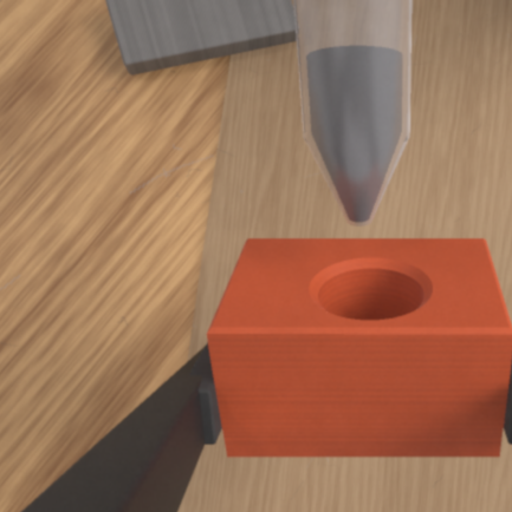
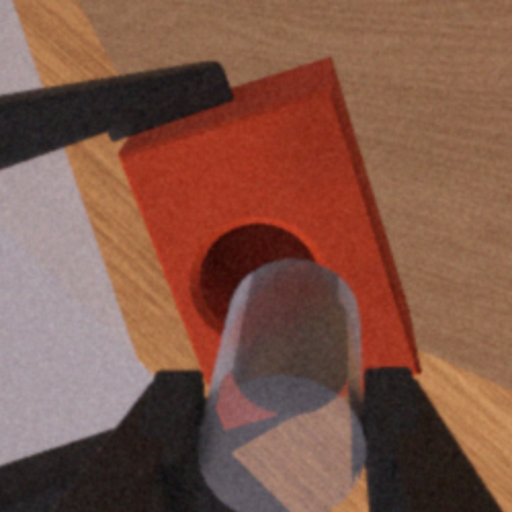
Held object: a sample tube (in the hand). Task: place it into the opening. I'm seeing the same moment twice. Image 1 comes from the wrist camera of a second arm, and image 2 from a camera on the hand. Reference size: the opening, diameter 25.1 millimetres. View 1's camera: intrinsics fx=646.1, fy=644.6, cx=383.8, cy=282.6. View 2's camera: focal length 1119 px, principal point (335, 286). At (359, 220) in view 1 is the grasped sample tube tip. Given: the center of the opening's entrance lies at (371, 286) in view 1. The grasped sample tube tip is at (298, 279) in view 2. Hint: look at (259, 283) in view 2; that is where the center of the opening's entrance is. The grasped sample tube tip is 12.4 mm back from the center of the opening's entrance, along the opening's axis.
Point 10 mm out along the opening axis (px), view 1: (370, 248)
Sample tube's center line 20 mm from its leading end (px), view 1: (356, 139)
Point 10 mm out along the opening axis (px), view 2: (256, 301)
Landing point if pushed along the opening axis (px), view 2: (299, 258)
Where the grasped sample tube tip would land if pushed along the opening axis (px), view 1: (360, 266)
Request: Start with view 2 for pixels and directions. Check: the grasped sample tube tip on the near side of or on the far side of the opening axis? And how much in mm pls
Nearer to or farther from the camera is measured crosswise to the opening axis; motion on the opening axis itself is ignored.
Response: 6.5 mm to the near side
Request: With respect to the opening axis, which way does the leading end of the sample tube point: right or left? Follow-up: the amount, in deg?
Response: 1 degree right
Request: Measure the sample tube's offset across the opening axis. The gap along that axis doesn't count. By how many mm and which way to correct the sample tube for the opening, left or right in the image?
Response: 7.8 mm left
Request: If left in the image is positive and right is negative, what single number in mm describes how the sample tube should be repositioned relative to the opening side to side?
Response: +7.8 mm
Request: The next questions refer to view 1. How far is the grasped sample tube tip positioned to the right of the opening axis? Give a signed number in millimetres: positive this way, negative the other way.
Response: -2.5
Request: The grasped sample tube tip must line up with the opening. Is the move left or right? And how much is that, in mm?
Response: 2.5 mm right
